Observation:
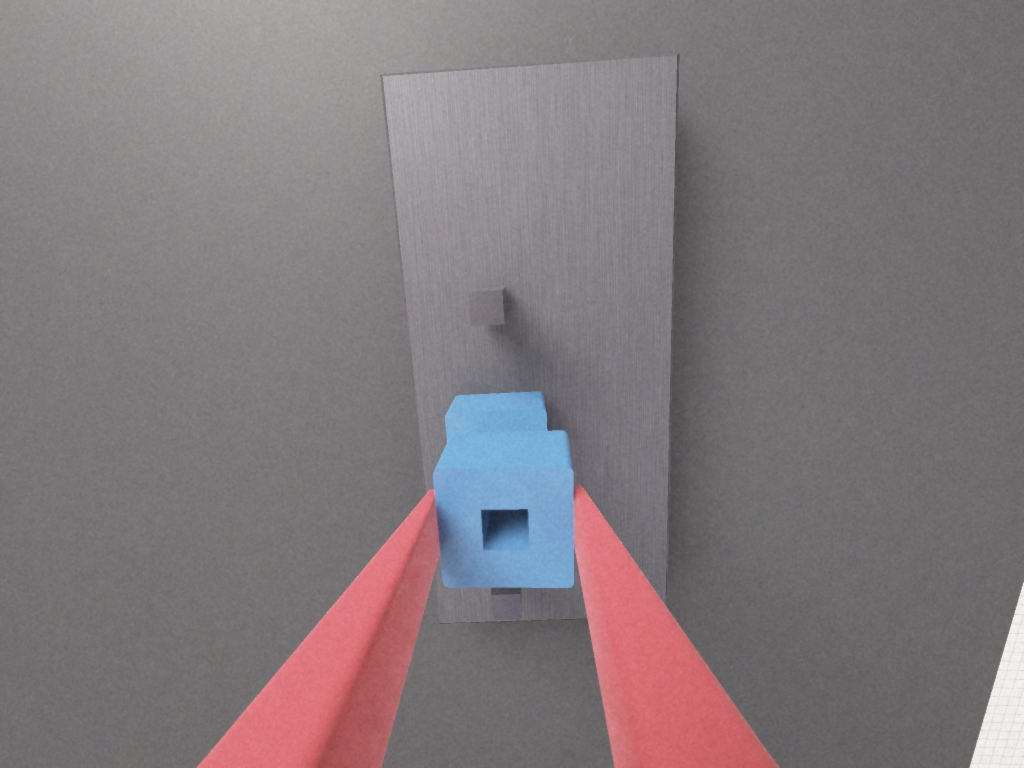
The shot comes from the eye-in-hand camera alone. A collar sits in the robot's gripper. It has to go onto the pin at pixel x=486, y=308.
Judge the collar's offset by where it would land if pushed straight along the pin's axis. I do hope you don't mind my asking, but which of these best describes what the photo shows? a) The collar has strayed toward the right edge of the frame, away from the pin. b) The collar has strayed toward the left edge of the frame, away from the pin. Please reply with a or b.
a

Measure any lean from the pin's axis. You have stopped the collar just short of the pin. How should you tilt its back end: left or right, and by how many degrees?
Right, 2°

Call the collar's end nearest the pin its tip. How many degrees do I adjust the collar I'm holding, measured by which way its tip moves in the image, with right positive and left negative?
-2°

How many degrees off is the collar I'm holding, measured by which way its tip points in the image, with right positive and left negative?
2°

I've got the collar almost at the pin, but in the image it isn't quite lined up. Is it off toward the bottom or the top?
bottom

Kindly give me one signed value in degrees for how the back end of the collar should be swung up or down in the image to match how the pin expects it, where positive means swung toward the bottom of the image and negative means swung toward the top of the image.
-3°

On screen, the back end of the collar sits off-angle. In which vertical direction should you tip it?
Up
